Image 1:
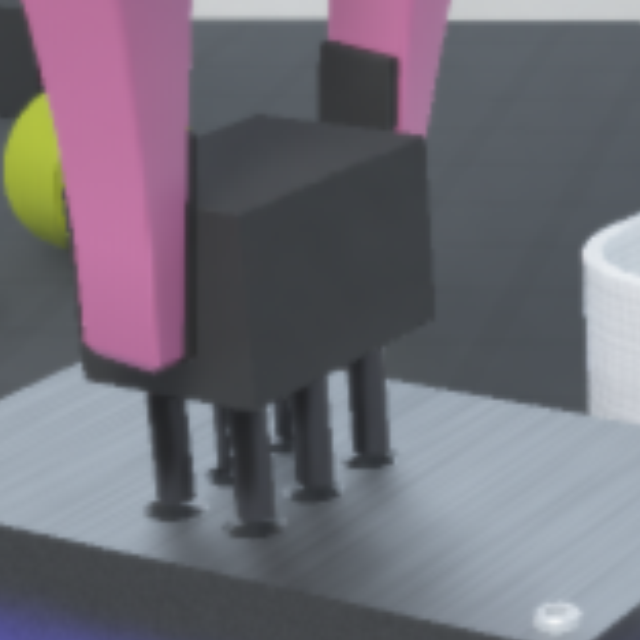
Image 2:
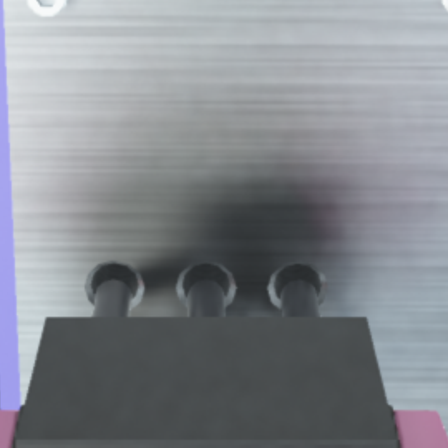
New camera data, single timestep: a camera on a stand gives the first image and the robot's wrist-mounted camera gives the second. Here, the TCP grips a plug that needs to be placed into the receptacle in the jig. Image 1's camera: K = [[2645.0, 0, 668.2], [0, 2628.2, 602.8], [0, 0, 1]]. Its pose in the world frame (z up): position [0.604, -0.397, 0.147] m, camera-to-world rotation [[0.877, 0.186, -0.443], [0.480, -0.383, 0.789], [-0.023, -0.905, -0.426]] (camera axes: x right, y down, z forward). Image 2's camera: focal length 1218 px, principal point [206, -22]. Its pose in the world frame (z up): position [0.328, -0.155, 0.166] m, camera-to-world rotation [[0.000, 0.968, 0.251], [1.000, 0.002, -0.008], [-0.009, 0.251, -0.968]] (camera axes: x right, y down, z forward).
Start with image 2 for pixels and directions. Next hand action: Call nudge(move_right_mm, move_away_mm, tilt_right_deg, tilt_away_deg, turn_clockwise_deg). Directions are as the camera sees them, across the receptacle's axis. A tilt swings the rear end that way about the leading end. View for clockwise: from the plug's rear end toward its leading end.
nudge(0.0, -0.4, 0, 0, 0)
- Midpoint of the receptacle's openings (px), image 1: [274, 482]
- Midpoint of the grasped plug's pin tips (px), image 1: [275, 472]
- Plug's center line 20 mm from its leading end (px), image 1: [262, 319]
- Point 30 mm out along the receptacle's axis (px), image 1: [252, 251]
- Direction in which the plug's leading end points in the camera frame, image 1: [0.02, 0.91, 0.42]
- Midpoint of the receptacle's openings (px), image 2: [206, 329]
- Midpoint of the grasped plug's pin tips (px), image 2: [206, 337]
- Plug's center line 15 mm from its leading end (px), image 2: [206, 405]
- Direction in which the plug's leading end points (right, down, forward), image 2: [0.00, -0.25, 0.97]
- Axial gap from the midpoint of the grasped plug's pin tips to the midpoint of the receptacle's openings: 1 mm
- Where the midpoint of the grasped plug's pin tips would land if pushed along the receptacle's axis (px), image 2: [206, 331]
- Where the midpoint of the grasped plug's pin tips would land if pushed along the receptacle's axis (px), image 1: [277, 483]
